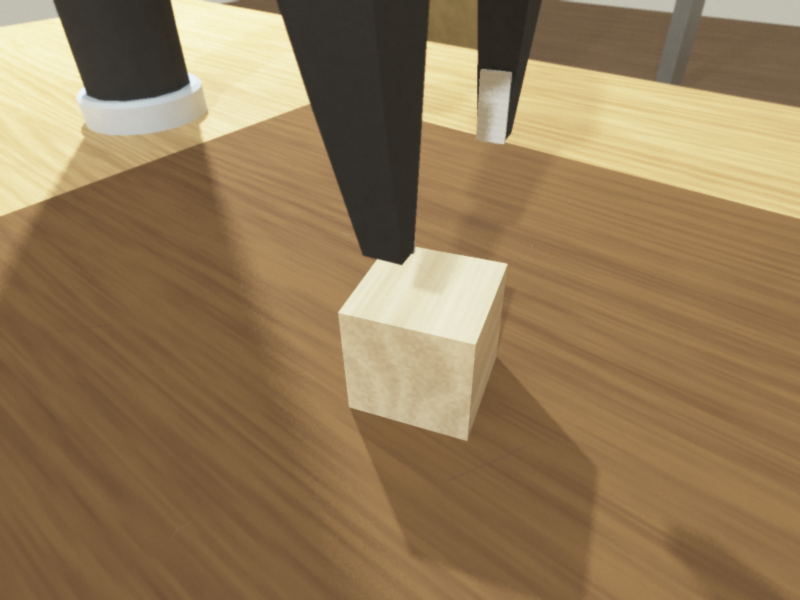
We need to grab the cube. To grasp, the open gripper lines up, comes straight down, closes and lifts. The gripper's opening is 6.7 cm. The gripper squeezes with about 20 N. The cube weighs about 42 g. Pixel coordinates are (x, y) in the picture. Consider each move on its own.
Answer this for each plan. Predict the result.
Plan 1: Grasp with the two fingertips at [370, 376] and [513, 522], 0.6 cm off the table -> A finger hits the cube on the way in.
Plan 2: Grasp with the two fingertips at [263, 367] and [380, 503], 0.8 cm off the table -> The fingers miss it, and close on air.
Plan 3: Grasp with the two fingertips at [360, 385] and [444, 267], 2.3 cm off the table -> It's held firmly, and lifts cleanly.
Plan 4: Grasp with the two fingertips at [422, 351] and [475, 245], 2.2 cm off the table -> A finger hits the cube on the way in.
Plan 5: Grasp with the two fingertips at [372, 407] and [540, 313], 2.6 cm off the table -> It slips out as the fingers close.
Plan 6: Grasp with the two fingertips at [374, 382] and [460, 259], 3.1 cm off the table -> It's held firmly, and lifts cleanly.
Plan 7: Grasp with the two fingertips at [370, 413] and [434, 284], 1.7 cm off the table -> It's held firmly, and lifts cleanly.
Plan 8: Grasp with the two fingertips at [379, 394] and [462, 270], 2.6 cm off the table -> It's held firmly, and lifts cleanly.
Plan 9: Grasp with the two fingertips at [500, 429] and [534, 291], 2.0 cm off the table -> The fingers miss it, and close on air.
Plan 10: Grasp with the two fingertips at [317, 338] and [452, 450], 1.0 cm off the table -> It slips out as the fingers close.
